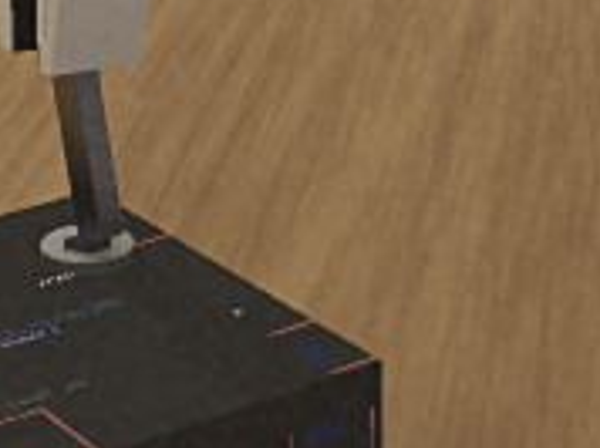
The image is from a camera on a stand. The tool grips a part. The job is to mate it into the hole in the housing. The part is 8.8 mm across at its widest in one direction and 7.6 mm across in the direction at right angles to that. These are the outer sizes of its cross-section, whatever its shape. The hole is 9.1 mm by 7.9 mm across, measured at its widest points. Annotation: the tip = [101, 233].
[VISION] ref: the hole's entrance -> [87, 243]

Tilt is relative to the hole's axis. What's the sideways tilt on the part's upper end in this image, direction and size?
Left, 7°
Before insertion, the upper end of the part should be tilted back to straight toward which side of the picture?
Right
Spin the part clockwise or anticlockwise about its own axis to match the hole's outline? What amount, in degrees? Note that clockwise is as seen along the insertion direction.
Can't tell exactly from this view: somewhere between 14 degrees clockwise and 16 degrees anticlockwise. A closer look or another angle would help.
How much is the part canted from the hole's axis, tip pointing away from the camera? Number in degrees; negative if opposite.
0
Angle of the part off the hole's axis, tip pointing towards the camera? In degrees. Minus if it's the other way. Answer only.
0
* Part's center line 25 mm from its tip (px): [78, 91]
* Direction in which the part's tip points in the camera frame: [0.15, 0.97, 0.18]
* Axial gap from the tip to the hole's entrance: 1.9 mm
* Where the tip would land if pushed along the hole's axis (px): [101, 244]
